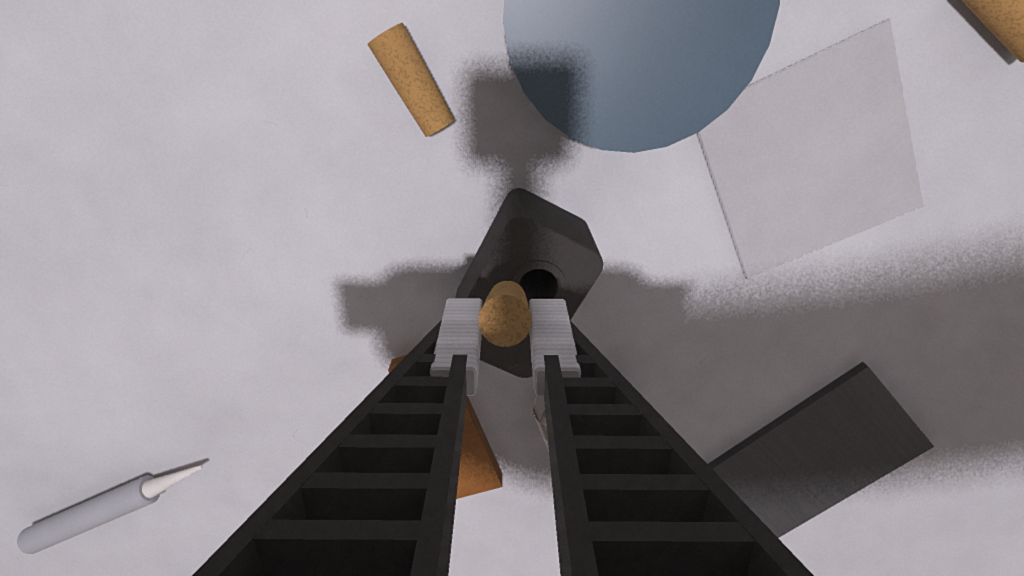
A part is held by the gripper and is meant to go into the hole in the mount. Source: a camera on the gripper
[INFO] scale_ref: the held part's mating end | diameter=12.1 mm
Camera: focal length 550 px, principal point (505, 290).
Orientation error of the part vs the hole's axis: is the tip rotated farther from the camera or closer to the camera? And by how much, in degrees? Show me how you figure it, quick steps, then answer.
If it were straight, the part would be seen about 25° from end-on
It's seen about 10° from end-on
Its rear end leans 25 - 10 = 15° closer to the camera, so its tip points farther from the camera
So: Farther, 15°

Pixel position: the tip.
(507, 299)

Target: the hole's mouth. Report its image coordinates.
(538, 287)

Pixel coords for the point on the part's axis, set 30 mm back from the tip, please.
(505, 319)

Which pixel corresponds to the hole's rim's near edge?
(537, 268)

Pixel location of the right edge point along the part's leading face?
(525, 297)

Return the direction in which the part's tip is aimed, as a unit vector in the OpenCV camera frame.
[0.02, -0.15, 0.99]

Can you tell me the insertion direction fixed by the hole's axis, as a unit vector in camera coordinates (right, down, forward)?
[0.00, -0.41, 0.91]

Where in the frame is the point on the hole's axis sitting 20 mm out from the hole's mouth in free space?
(542, 316)

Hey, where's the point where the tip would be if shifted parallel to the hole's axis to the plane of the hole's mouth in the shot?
(507, 288)

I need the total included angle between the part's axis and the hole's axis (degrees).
16°
